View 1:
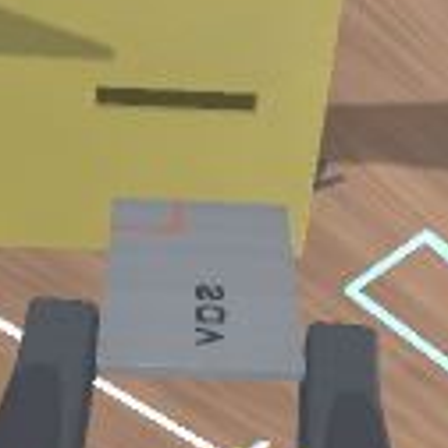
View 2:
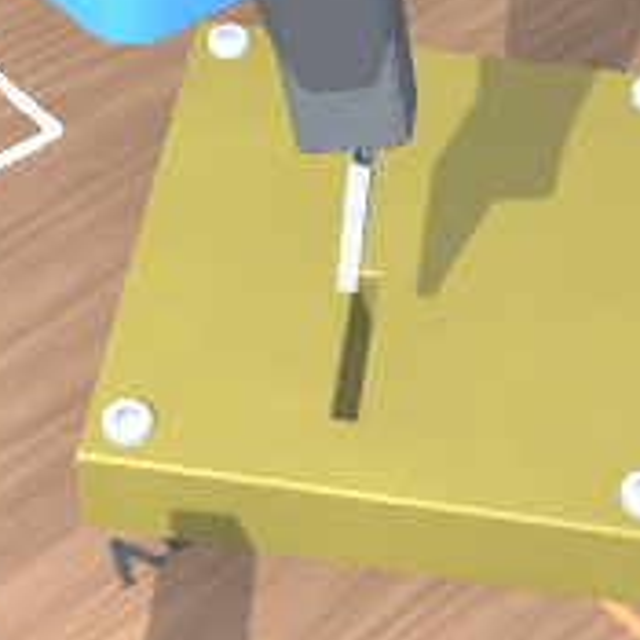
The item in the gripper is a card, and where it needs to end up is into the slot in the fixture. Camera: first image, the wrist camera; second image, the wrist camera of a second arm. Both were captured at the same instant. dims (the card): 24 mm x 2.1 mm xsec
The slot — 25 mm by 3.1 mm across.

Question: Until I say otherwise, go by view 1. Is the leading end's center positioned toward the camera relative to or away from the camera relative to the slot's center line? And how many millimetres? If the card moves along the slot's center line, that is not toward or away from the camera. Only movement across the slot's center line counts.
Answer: away, 1.4 mm
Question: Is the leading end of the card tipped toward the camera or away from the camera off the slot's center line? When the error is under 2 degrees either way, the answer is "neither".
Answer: neither
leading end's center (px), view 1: (200, 206)
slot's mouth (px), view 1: (174, 100)
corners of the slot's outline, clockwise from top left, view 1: (94, 88), (254, 95), (252, 112), (94, 105)
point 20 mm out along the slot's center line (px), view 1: (171, 173)
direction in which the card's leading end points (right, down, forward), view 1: [0.00, -0.65, 0.76]
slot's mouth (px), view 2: (356, 342)
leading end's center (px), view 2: (359, 215)
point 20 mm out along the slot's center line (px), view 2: (370, 228)
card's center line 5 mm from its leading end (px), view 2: (363, 181)
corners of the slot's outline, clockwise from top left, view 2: (356, 271), (379, 274), (357, 419), (332, 415)
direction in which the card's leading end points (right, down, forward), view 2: [-0.03, 0.55, 0.83]
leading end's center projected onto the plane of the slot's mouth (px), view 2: (343, 365)
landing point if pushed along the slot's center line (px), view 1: (199, 108)
